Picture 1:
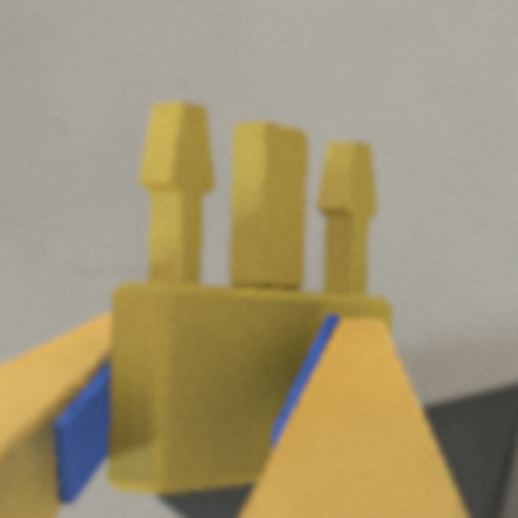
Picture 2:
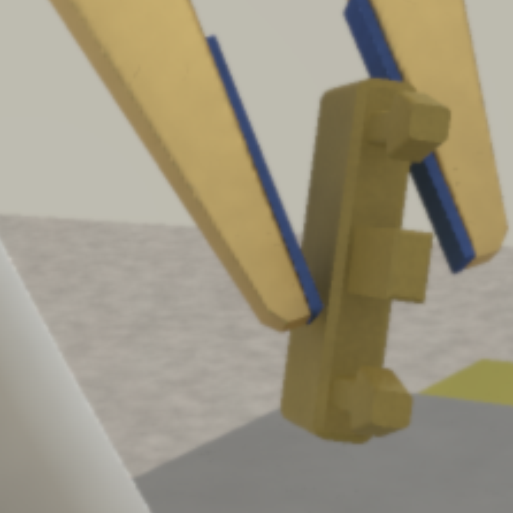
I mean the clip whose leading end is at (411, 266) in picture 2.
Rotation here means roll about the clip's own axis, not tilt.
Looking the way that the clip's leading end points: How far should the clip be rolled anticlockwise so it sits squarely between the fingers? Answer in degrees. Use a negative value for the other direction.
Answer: -26
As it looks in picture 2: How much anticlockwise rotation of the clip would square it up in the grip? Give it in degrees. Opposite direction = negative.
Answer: 26
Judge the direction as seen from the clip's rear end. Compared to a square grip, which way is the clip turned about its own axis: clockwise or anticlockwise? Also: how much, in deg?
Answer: anticlockwise, 26°
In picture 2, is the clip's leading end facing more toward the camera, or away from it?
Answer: toward
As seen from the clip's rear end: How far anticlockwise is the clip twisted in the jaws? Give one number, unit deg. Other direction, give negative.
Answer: 26
